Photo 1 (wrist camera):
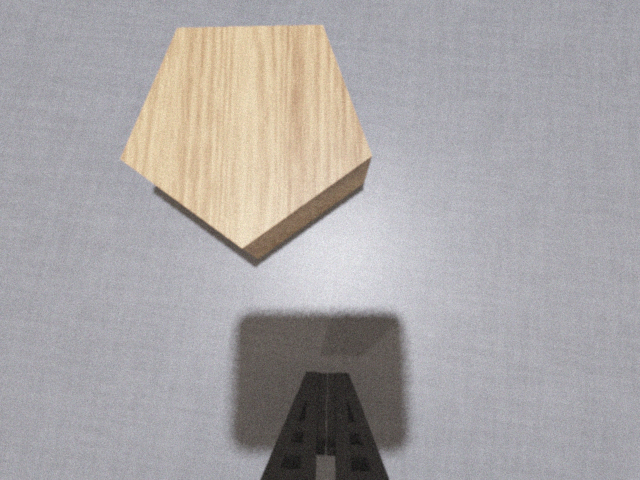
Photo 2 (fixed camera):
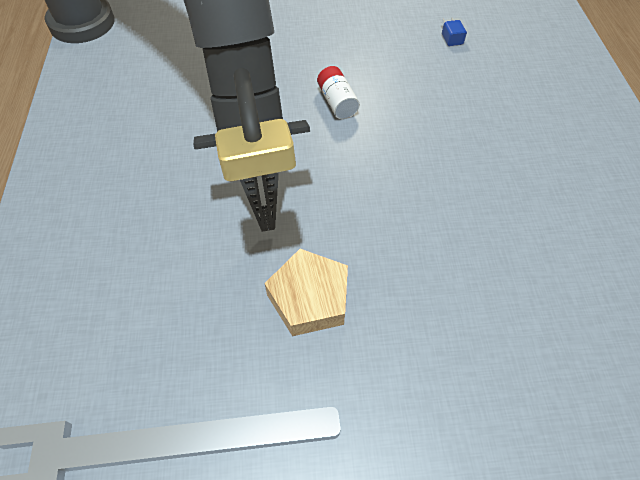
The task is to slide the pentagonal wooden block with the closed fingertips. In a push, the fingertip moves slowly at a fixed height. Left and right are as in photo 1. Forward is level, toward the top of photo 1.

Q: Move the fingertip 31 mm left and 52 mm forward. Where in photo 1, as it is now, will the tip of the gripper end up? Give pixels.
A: (240, 226)

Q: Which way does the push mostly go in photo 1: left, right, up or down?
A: up

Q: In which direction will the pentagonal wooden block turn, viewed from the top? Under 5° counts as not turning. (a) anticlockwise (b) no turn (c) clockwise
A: c
